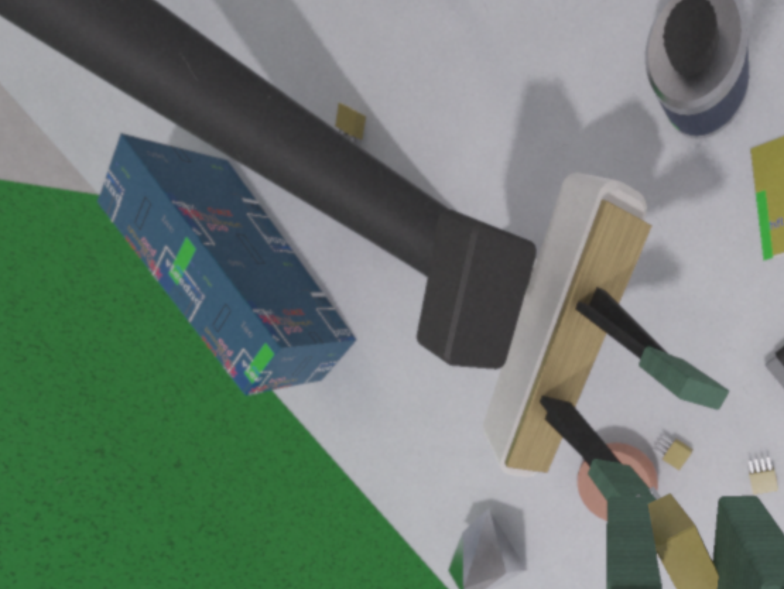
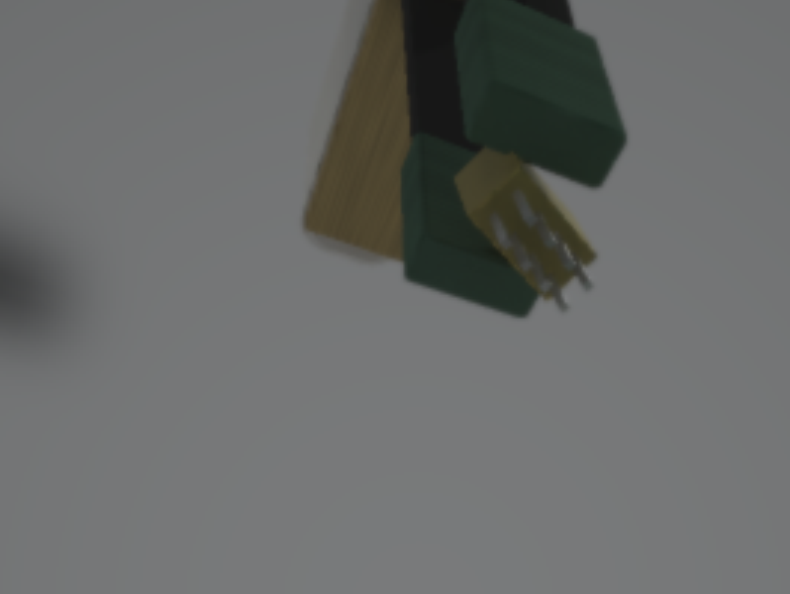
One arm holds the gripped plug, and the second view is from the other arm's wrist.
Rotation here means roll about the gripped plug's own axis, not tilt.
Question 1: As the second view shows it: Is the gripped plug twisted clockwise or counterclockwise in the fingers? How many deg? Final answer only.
25° clockwise
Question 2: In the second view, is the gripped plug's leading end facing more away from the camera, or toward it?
toward
